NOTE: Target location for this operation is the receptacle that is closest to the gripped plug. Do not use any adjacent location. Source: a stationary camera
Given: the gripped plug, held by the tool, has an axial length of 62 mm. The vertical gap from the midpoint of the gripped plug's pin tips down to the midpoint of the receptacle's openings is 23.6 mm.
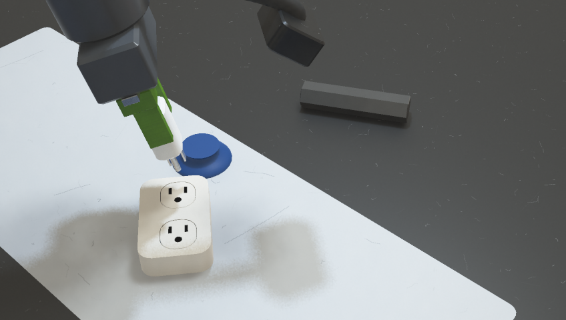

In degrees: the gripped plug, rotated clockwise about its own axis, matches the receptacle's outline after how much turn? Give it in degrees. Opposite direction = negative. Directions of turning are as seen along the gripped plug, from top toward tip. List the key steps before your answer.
Across its tip, its midline runs from [170, 168] to [186, 162]
Matched to the receptacle, that would run from [170, 167] to [186, 163]
So it's rolled about 2° anticlockwise
Answer: 2

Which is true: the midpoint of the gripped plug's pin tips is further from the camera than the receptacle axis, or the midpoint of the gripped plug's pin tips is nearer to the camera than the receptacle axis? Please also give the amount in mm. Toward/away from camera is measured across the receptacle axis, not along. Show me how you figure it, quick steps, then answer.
Tip at [178, 165], receptacle at [177, 194]
Gap along the axis ≈ 23.6 mm
Pushed straight in, it lands at [181, 186]
Its miss has a component of 7.6 px further from the camera
Scale that way ≈ 0.82 px/mm
Offset = 7.6 / 0.82 = 9.3 mm
Answer: 9.3 mm further

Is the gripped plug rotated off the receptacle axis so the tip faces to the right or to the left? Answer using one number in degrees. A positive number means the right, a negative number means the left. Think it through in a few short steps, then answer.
Tip at [178, 165]
20 mm back along its center line: [169, 147]
If it were straight, that would be at [175, 146]
The difference has a component of 6.1 px to the left
At about 1.26 px/mm, that's 6.1 / 1.26 = 4.8 mm
Its top leans asin(4.8 / 20) = 14° that way, so its tip points to the right
Answer: 14

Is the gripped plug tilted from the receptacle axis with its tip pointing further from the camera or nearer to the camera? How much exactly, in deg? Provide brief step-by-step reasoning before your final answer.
Tip at [178, 165]
20 mm back along its center line: [169, 147]
If it were straight, that would be at [175, 146]
The difference has a component of 1.0 px further from the camera
At about 0.8 px/mm, that's 1.0 / 0.8 = 1.2 mm
Its top leans asin(1.2 / 20) = 3° that way, so its tip points nearer to the camera
Answer: 3° nearer

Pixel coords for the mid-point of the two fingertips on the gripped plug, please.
[161, 127]

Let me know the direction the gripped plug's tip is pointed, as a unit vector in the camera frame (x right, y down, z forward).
[0.27, 0.73, 0.63]

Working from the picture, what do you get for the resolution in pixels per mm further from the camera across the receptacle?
0.8

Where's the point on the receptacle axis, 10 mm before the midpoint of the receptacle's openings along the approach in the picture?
[176, 186]

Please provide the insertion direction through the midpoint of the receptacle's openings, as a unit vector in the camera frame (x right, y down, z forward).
[0.02, 0.75, 0.66]

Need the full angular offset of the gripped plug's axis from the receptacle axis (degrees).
14

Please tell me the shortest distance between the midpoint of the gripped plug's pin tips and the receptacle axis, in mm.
10.1
